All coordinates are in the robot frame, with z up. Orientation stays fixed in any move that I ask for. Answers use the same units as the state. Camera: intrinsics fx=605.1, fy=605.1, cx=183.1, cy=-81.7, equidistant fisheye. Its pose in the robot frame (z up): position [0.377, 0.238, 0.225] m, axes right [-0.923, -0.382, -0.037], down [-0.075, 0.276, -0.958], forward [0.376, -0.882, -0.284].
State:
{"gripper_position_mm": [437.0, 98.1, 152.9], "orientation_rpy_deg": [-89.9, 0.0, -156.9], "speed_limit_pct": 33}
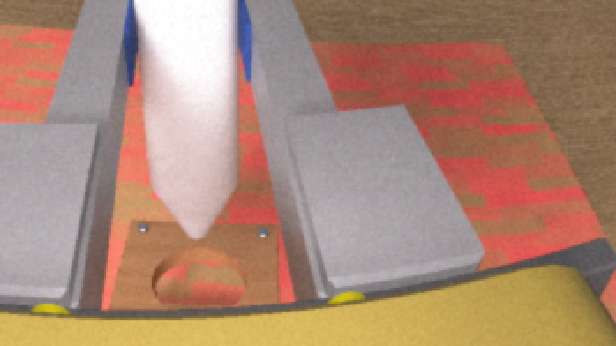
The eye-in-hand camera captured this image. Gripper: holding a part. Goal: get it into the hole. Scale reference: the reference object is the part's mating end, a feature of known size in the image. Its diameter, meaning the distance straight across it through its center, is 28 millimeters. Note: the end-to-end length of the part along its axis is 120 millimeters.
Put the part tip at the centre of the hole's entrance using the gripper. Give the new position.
[432.7, 107.9, 138.9]
